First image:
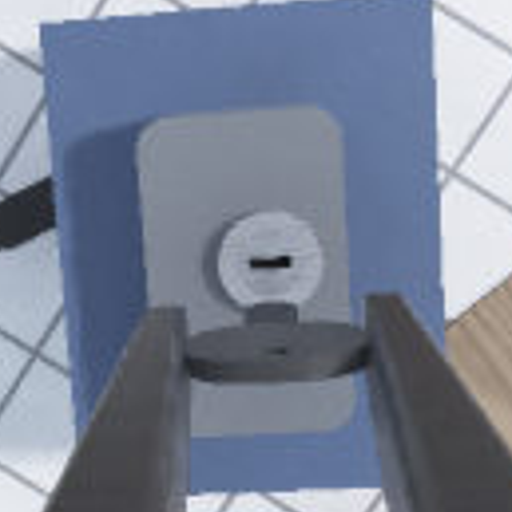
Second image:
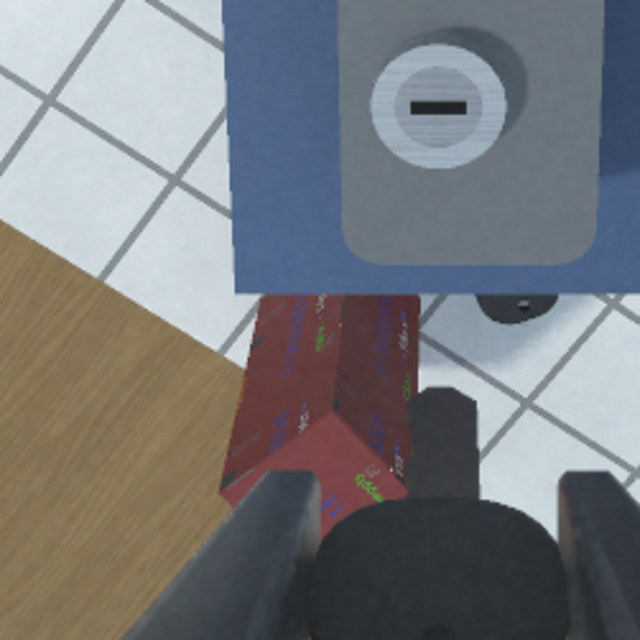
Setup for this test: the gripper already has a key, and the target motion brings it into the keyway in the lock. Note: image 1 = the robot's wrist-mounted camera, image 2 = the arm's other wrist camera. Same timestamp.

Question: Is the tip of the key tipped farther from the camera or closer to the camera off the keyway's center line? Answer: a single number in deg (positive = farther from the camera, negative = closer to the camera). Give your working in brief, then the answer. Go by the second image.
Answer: If it were straight, the key would be seen about 35° from end-on
It's seen about 35° from end-on
Its back end leans 35 - 35 = 0°
Answer: 0
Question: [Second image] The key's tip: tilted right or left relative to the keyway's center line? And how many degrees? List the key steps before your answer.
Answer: Tip at (439, 393)
30 mm back along its center line: (438, 573)
If it were straight, that would be at (439, 573)
The difference has a component of 1.1 px left
At about 9.95 px/mm, that's 1.1 / 9.95 = 0.1 mm
Its back end leans asin(0.1 / 30) = 0° that way
Answer: 0 degrees
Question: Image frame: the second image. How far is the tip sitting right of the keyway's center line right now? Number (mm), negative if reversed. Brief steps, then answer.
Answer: Tip at (439, 393), keyway at (438, 107)
Gap along the axis ≈ 74.2 mm
Pushed straight in, it lands at (439, 129)
Its miss has a component of 1.4 px right
Scale that way ≈ 5.94 px/mm
Offset = 1.4 / 5.94 = 0.2 mm
Answer: 0.2
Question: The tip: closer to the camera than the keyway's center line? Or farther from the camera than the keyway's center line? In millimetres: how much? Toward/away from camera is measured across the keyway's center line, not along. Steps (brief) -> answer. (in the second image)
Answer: Tip at (439, 393), keyway at (438, 107)
Gap along the axis ≈ 74.2 mm
Pushed straight in, it lands at (439, 129)
Its miss has a component of 21.9 px farther from the camera
Scale that way ≈ 5.45 px/mm
Offset = 21.9 / 5.45 = 4.0 mm
Answer: farther, 4.0 mm
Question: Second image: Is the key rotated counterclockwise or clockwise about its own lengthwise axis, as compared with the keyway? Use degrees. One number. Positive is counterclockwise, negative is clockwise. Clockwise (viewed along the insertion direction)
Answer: 0
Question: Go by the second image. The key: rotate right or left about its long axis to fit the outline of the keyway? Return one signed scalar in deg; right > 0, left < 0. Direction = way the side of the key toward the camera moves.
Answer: 0
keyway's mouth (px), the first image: (270, 263)
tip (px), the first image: (272, 308)
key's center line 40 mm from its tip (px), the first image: (276, 362)
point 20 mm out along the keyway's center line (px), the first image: (271, 278)
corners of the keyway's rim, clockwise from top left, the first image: (248, 258), (291, 256), (292, 268), (249, 270)
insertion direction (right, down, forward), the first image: [0.11, -0.18, 0.98]
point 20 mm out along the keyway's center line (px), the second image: (438, 160)
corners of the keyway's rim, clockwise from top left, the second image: (410, 100), (466, 100), (466, 114), (410, 114)
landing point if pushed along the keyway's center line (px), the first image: (268, 245)
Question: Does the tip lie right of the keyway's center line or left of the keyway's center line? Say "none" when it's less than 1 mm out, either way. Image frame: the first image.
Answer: none
